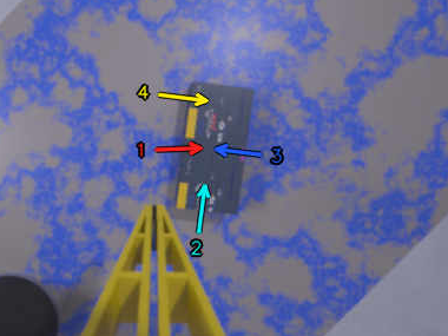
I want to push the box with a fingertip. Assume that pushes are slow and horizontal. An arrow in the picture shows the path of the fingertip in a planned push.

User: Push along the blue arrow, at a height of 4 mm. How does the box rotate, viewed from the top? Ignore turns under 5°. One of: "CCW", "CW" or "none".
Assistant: none
